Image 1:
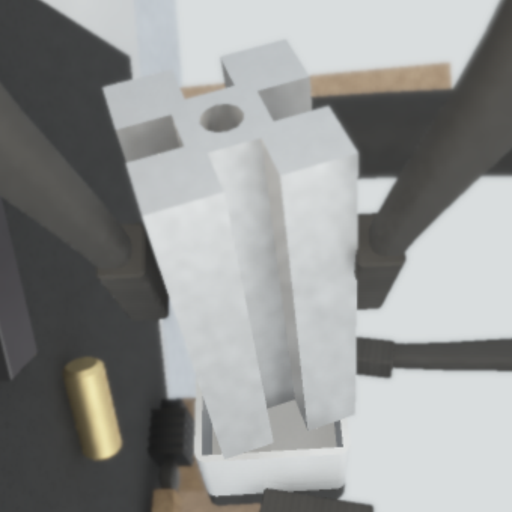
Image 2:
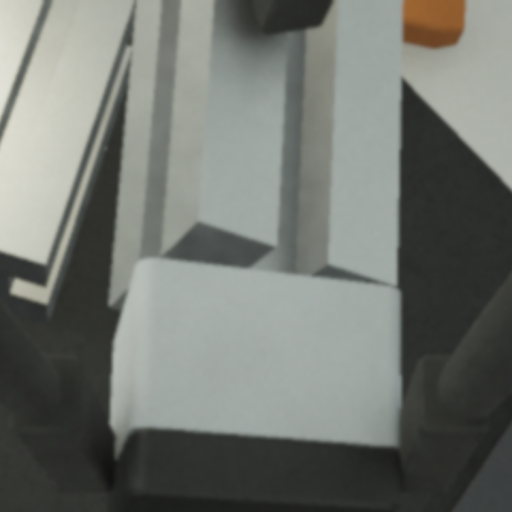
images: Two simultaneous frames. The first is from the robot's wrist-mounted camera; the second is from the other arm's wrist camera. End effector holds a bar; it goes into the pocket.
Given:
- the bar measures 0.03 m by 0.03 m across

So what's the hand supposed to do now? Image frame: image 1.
Swing the bar's rear end 2° right and 3° toward the camera, pivoting on its leading end. Twist it 16° clockwise, as seen from its rear end. Then push it straight in.
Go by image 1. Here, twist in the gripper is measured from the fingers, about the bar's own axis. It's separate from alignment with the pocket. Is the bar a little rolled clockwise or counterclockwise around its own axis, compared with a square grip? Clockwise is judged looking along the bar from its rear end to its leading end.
Counterclockwise
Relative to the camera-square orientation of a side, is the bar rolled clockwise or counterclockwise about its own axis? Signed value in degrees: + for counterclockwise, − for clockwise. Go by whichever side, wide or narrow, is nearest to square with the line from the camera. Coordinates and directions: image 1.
9
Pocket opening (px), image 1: (269, 388)
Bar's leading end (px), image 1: (269, 381)
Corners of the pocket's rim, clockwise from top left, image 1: (203, 336), (330, 328), (343, 447), (201, 455)
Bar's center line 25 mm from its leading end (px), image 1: (257, 315)
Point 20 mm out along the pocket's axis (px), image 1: (264, 342)
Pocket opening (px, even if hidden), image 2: (246, 321)
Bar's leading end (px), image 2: (246, 297)
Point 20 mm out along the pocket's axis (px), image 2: (249, 189)
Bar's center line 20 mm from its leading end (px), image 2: (254, 170)
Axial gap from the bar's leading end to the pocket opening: 3.5 mm
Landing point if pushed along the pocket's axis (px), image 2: (246, 320)
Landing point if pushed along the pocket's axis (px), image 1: (270, 388)
